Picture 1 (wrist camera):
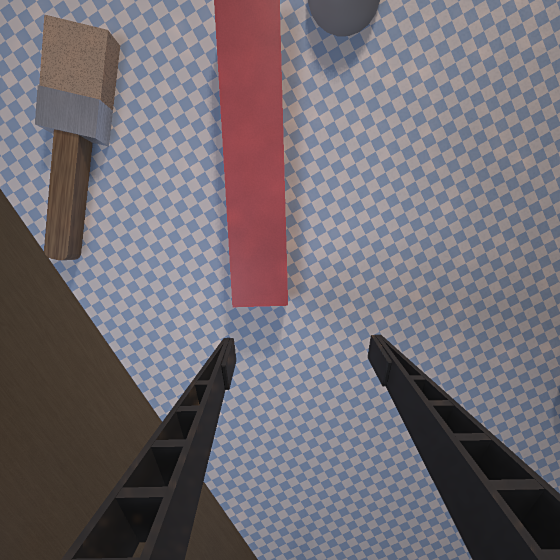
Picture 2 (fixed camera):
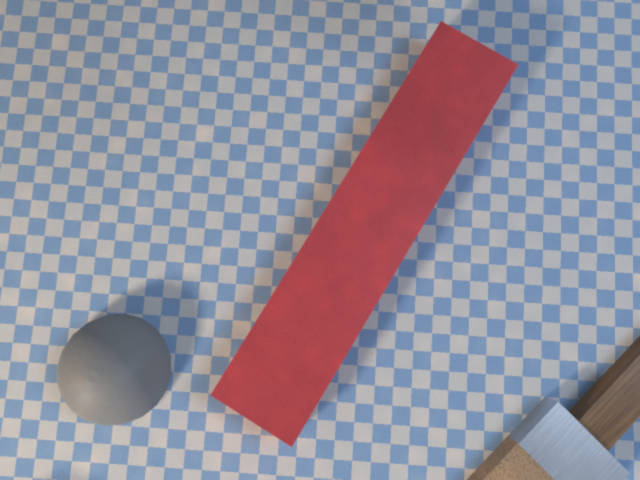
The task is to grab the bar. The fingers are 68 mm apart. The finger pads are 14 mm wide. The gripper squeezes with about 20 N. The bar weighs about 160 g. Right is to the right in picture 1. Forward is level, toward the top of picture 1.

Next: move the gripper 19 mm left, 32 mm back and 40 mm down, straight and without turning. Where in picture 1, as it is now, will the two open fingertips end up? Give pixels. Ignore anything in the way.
(221, 368) and (317, 366)

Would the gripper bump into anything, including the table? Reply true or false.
false
